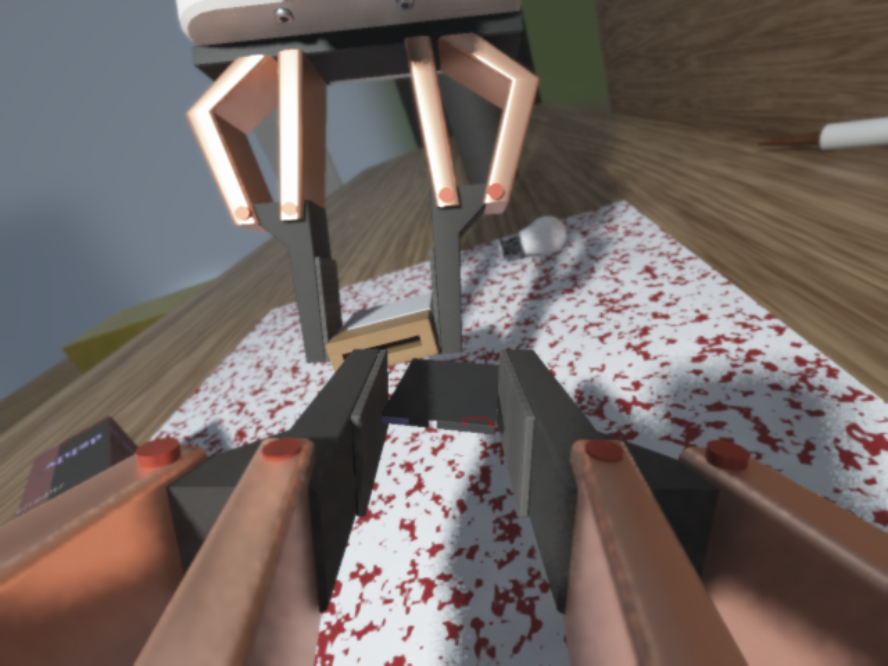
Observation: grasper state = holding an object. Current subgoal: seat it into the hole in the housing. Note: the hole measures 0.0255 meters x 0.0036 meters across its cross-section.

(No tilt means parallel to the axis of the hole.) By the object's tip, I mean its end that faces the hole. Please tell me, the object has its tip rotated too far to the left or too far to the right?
Too far to the right.
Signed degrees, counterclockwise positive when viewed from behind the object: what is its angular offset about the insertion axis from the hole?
-16.6
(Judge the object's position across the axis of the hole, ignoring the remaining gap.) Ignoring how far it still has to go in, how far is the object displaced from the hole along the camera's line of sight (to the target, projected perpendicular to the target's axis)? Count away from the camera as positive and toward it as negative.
-5.8 mm
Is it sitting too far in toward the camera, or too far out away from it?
Too far in toward the camera
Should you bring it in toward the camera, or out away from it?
Out away from it
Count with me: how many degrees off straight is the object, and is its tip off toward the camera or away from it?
4.3 degrees, toward the camera.
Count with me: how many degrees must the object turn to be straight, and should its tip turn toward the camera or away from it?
4.3 degrees, away from the camera.
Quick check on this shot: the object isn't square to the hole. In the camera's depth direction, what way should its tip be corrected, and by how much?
Away from the camera, 4.3°
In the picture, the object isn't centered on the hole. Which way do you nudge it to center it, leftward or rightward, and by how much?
Leftward, 22.0 mm
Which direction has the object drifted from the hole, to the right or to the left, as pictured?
It has drifted to the right.
